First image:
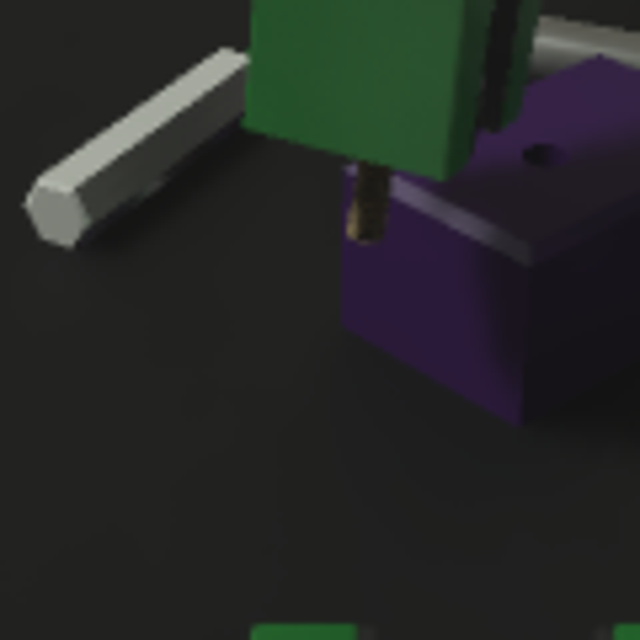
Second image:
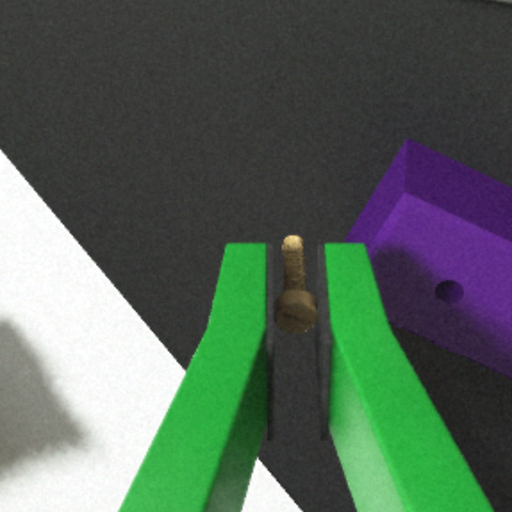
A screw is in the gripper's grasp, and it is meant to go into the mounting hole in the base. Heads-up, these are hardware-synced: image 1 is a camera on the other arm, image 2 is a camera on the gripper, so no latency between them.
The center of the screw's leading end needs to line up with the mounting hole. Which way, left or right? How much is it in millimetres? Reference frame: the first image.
19.1 mm right
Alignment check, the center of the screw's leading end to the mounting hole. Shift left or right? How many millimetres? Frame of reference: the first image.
19.1 mm right
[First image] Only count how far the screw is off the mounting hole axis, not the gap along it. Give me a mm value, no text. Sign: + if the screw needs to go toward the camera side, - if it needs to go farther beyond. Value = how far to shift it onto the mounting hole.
-25.2
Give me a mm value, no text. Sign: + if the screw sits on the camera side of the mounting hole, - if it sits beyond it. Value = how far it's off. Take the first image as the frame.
25.2
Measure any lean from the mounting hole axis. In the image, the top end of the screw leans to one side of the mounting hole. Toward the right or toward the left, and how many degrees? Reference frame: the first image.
Toward the right, 6°
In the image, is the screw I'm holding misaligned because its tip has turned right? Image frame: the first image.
No
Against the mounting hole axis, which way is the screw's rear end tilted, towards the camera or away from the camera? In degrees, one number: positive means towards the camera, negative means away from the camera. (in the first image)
-8
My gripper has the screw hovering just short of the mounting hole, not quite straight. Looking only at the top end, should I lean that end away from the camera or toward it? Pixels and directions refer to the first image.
Toward the camera.
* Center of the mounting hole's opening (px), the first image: [545, 155]
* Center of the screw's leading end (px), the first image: [365, 236]
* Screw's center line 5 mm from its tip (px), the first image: [371, 192]
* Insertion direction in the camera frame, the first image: [-0.03, 0.85, 0.52]
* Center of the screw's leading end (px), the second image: [293, 243]
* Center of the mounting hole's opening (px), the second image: [449, 291]
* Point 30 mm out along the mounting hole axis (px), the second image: [452, 407]
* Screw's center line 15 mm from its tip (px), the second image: [295, 297]
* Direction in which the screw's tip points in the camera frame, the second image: [0.00, -0.50, 0.87]
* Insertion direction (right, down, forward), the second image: [0.16, -0.45, 0.88]
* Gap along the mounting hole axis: 3.0 mm
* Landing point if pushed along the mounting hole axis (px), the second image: [295, 233]
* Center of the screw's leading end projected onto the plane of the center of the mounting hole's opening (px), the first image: [365, 261]
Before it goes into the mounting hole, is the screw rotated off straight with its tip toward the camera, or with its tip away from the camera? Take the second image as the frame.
It's rotated with its tip toward the camera.
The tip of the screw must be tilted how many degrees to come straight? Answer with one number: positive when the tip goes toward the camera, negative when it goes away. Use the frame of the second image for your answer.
-3°
